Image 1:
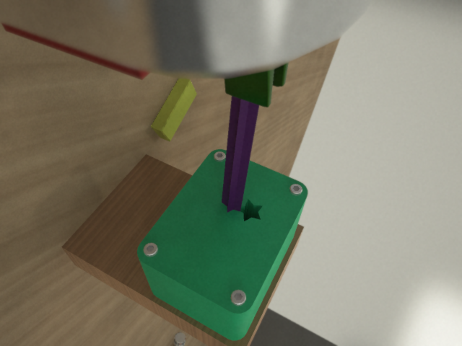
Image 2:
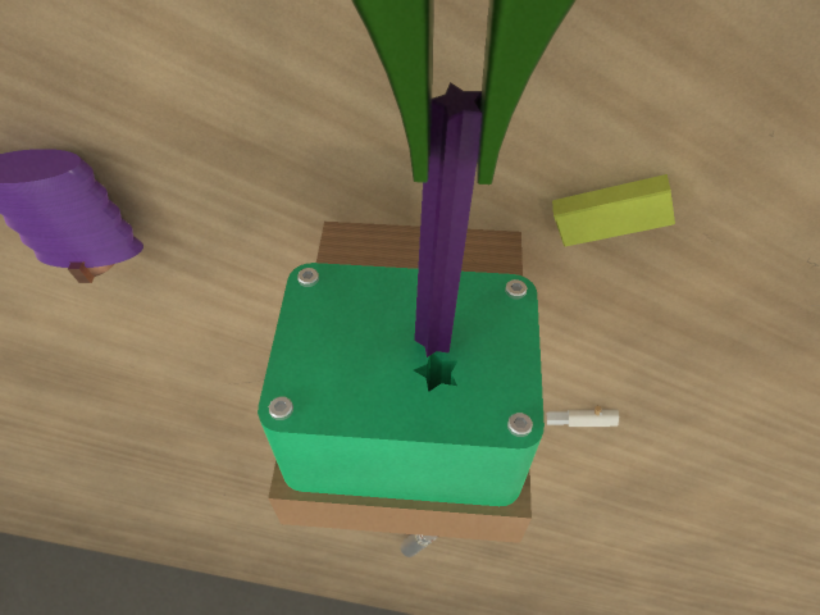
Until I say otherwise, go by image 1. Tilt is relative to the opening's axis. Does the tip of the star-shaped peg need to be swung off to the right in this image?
Yes.
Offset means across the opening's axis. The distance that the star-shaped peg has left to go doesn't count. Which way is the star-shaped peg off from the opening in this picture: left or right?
left
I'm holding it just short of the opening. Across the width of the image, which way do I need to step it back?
To the right.
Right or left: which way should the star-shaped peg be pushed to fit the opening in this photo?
It should be pushed to the right.
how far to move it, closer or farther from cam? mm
closer, 1.9 mm
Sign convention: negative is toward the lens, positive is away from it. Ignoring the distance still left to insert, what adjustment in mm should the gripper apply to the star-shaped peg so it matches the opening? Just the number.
-1.9
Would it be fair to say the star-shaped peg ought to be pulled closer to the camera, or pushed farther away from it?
pulled
